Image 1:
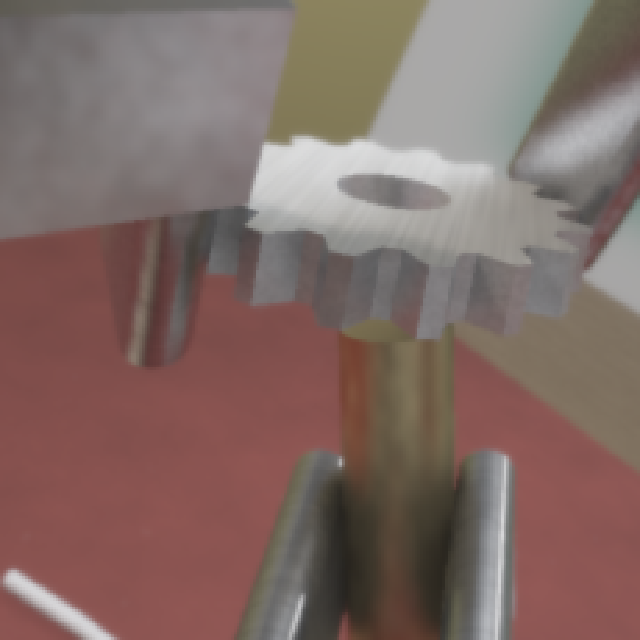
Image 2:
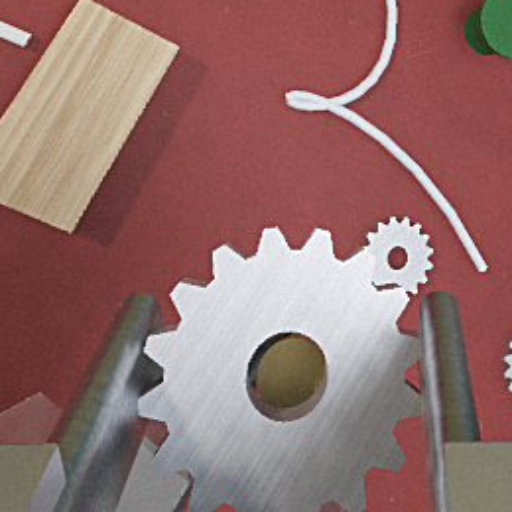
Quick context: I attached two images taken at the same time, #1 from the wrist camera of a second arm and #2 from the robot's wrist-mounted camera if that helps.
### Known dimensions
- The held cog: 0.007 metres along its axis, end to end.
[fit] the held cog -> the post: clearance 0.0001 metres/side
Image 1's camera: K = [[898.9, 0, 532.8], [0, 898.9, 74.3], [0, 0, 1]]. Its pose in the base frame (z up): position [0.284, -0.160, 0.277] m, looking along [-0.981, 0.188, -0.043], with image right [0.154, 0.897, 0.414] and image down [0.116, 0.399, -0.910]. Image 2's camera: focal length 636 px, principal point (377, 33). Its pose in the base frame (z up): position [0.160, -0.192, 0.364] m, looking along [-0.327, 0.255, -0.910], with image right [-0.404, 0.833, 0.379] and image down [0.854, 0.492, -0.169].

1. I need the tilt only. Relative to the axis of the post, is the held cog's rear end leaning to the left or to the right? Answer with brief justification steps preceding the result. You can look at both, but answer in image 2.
Leading end at (286, 365)
10 mm back along its center line: (287, 380)
If it were straight, that would be at (278, 373)
The difference has a component of 9.6 px to the right
At about 6.26 px/mm, that's 9.6 / 6.26 = 1.5 mm
Its rear end leans asin(1.5 / 10) = 9° that way, so its leading end points to the left
=> right
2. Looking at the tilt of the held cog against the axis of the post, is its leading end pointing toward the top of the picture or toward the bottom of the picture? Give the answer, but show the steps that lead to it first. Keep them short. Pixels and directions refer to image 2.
Leading end at (286, 365)
10 mm back along its center line: (287, 380)
If it were straight, that would be at (278, 373)
The difference has a component of 7.6 px toward the bottom of the picture
At about 7.07 px/mm, that's 7.6 / 7.07 = 1.1 mm
Its rear end leans asin(1.1 / 10) = 6° that way, so its leading end points toward the top of the picture
=> up
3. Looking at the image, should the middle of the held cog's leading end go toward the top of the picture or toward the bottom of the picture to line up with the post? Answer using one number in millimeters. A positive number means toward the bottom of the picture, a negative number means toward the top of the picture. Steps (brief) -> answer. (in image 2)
Leading end at (286, 365), post at (292, 377)
Gap along the axis ≈ 7.5 mm
Pushed straight on, it lands at (292, 359)
Its miss has a component of 17.9 px toward the top of the picture
Scale that way ≈ 6.09 px/mm
Offset = 17.9 / 6.09 = 2.9 mm
=> 2.9
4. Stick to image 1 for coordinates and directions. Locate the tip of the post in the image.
(396, 319)
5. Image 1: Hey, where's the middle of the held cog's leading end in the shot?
(383, 249)
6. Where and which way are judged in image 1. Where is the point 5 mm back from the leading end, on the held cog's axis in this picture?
(391, 209)
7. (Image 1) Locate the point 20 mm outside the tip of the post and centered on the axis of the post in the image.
(393, 149)
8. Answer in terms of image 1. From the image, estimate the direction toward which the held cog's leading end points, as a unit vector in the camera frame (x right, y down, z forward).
[-0.19, 0.97, 0.12]
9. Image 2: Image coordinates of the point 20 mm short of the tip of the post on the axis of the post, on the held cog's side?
(275, 396)
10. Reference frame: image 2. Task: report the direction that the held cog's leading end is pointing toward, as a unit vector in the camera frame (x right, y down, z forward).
[-0.15, 0.25, 0.96]
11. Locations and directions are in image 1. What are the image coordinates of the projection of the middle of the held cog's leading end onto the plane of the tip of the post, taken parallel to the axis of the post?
(385, 311)
